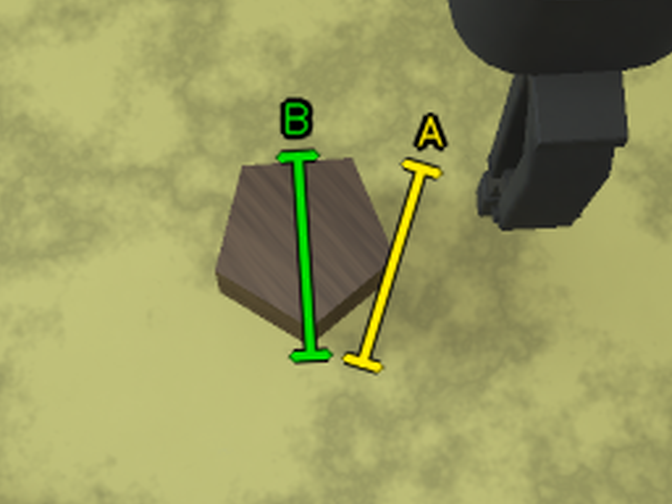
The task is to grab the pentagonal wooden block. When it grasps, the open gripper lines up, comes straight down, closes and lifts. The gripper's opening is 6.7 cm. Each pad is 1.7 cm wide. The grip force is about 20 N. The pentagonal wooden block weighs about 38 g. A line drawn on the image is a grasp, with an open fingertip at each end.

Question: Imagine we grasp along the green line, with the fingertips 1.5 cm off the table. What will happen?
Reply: It's held firmly, and lifts cleanly.
